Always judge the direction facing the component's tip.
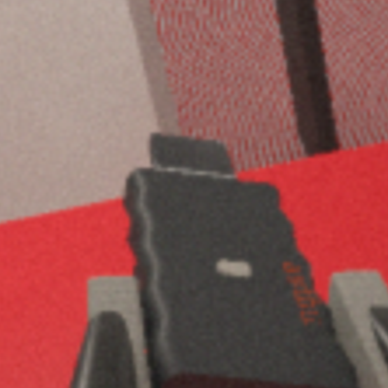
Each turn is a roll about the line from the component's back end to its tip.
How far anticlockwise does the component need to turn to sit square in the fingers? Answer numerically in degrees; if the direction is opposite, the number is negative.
-9
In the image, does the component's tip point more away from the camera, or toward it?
away
